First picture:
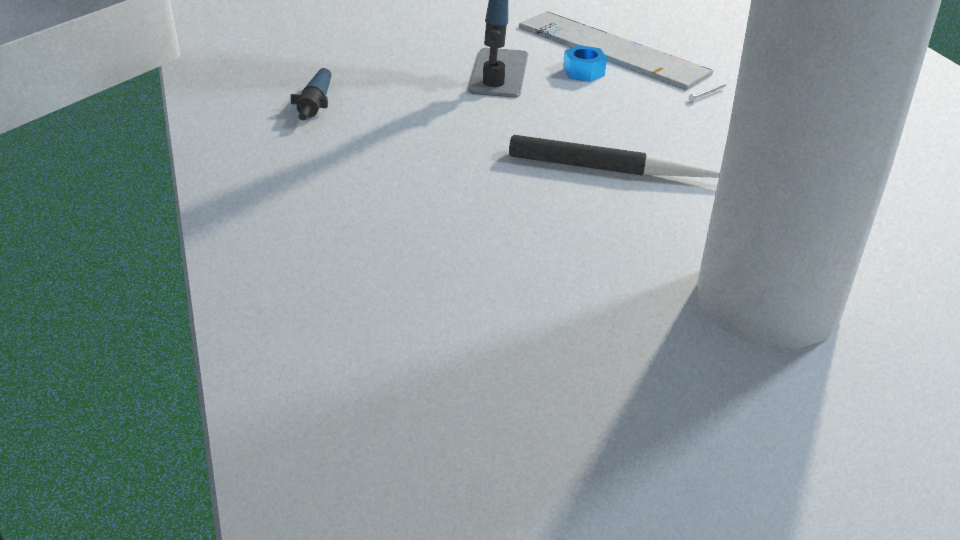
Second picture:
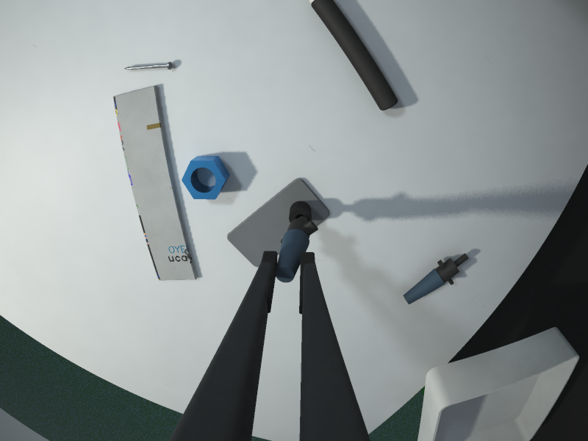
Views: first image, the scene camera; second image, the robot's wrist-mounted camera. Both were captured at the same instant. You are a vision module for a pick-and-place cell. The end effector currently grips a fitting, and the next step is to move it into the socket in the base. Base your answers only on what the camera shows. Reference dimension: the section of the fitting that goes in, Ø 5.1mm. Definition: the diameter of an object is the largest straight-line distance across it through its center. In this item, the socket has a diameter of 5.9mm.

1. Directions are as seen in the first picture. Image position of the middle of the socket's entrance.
(494, 64)

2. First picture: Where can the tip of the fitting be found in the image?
(492, 62)

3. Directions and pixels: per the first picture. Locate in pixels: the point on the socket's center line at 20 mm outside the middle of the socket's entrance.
(495, 35)

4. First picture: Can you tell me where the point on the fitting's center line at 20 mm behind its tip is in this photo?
(495, 32)

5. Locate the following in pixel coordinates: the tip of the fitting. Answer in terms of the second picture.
(303, 219)

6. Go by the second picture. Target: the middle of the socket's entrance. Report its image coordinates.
(300, 218)

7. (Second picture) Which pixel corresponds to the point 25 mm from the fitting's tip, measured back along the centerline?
(296, 239)

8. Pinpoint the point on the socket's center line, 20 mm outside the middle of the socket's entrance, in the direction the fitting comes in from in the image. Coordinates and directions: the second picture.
(299, 232)

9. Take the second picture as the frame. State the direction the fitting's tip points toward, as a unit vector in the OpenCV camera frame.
[0.17, -0.45, 0.88]

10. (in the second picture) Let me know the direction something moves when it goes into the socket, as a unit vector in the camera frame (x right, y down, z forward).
[0.03, -0.40, 0.92]

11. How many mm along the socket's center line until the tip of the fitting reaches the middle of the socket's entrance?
2 mm

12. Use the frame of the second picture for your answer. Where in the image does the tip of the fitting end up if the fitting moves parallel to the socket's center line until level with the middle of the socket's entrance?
(303, 218)

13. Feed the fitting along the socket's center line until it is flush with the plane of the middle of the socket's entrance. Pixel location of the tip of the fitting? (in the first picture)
(492, 65)

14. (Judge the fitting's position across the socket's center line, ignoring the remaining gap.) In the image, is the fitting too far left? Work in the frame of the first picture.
Yes

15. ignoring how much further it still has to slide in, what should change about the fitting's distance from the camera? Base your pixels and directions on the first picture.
make it farther

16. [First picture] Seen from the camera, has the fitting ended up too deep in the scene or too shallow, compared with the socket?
Too shallow

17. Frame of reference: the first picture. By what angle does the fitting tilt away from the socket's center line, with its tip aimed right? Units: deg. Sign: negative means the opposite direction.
-3

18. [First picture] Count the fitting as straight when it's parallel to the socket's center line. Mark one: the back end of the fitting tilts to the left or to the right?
right

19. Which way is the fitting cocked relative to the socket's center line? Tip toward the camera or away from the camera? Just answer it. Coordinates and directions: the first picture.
Toward

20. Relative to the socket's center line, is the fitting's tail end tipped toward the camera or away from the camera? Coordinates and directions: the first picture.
Away
